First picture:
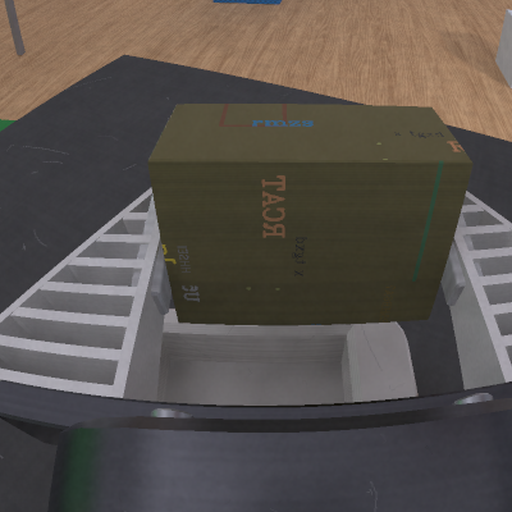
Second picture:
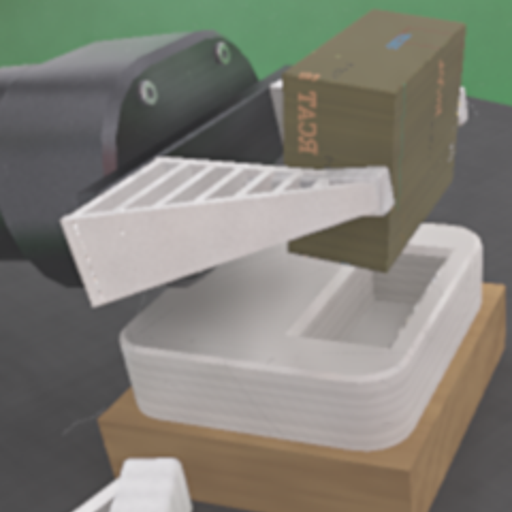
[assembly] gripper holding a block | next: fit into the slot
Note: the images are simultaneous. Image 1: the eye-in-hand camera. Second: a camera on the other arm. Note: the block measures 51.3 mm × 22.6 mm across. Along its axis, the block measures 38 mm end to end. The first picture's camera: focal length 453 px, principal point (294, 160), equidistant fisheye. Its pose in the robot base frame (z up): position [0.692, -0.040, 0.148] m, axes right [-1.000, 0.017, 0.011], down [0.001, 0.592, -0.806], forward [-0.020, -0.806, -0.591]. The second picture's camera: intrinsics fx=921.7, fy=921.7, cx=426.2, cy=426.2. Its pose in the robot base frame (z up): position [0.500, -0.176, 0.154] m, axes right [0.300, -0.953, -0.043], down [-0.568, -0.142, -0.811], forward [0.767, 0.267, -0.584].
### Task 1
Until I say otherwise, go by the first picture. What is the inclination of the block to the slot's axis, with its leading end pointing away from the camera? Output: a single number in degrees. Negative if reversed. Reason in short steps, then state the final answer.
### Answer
Leading end at (303, 286)
30 mm back along its center line: (308, 168)
If it were straight, that would be at (307, 180)
The difference has a component of 12.6 px farther from the camera
At about 3.51 px/mm, that's 12.6 / 3.51 = 3.6 mm
Its top leans asin(3.6 / 30) = 7° that way, so its leading end points closer to the camera
So: -7
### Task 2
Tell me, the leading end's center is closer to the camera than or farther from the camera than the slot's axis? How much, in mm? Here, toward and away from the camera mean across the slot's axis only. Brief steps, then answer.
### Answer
The first picture: leading end at (303, 286), slot at (249, 369)
The second picture: leading end at (376, 214), slot at (376, 288)
Let g be the gap along the axis, d the offset away from the first picture's camera, and s the offset to the right in the first picture
s ≈ 13.5 mm
In the first picture it looks 16.3 mm out along the axis: 0.46 g + 0.88 d - 0.11 s = 16.3
In the second picture it looks 17.0 mm out along the axis: 0.89 g - 0.15 d - 0.43 s = 17.0
Solving: g = 26.7 mm, d = 6.3 mm
So: 6.3 mm farther
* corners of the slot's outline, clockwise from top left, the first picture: (157, 328), (347, 330), (355, 408), (143, 403)
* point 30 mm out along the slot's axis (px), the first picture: (239, 302)
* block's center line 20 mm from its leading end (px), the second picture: (379, 130)
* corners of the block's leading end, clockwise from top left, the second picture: (367, 165), (452, 181), (387, 274), (286, 253)
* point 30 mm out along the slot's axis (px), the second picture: (367, 178)
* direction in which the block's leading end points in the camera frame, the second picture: [-0.07, 0.78, 0.62]
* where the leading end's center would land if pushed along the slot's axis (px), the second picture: (384, 315)
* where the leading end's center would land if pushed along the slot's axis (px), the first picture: (300, 347)
